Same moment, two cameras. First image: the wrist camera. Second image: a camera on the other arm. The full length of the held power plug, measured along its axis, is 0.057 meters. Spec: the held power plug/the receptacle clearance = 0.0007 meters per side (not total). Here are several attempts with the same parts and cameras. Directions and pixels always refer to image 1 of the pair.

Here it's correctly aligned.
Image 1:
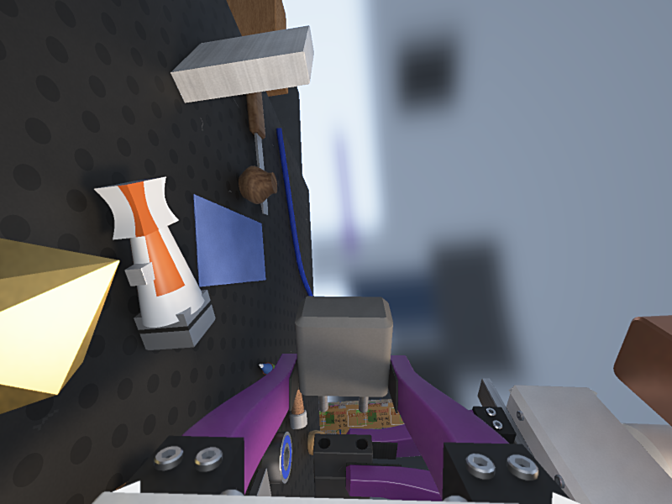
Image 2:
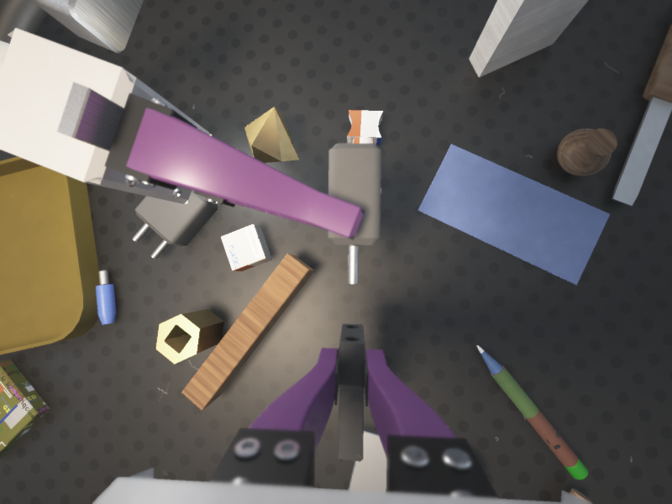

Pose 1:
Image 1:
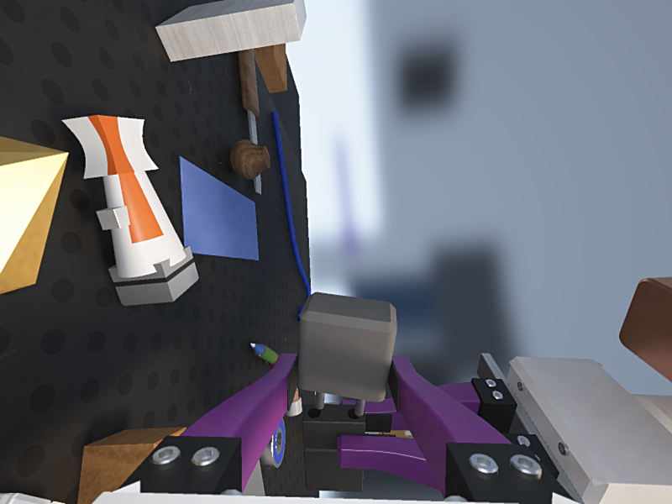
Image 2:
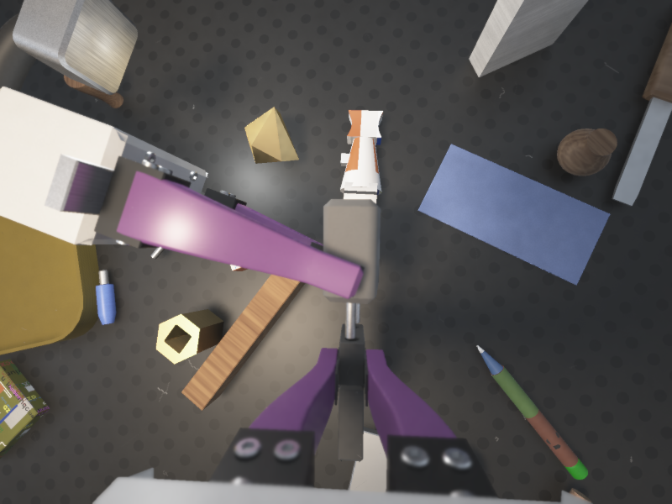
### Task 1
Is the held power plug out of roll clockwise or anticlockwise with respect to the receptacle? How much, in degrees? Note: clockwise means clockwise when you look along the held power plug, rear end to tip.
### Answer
6° clockwise
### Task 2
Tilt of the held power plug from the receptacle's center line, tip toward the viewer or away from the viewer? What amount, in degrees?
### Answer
0°
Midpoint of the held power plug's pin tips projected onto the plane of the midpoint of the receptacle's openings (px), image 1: (338, 412)
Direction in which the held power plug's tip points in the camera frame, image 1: [-0.08, 0.92, 0.37]

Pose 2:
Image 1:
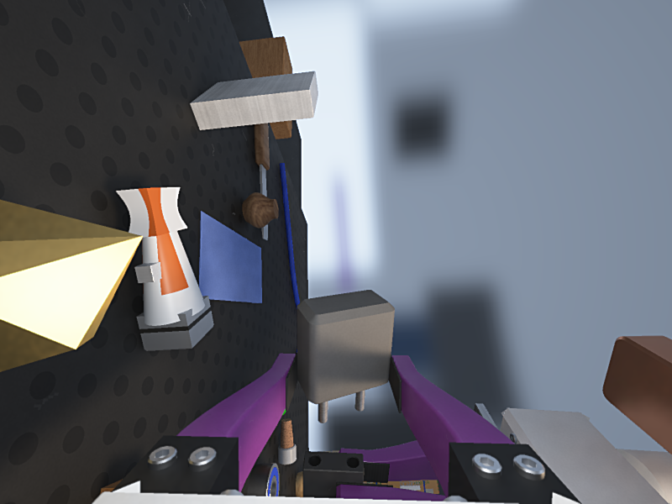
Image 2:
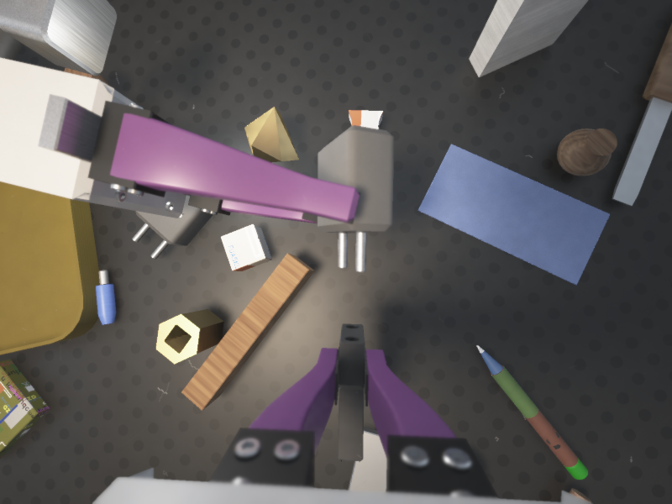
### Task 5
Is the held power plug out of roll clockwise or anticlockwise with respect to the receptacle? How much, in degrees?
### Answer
26° anticlockwise
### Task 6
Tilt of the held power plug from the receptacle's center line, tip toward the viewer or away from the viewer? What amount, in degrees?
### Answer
0°
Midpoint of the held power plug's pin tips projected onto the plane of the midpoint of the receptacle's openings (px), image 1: (339, 463)
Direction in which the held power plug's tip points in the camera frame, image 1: [-0.03, 0.96, 0.26]
